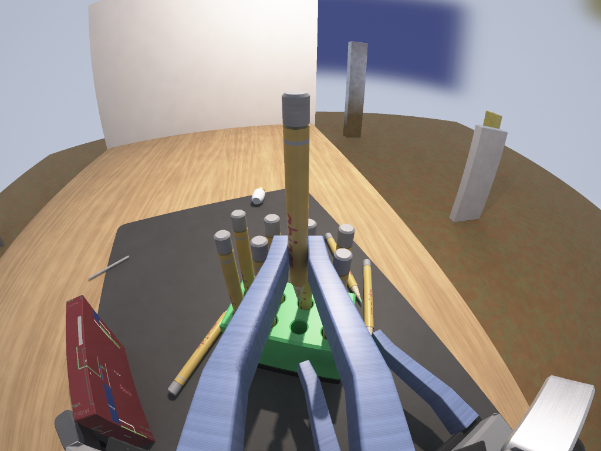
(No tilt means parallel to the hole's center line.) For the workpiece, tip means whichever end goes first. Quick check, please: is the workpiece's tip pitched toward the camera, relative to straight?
No

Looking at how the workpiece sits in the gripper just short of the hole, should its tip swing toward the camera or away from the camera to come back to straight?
Its tip should swing 5° toward the camera.

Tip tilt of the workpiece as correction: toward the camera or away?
As correction, the tip should be tilted 5° toward the camera.
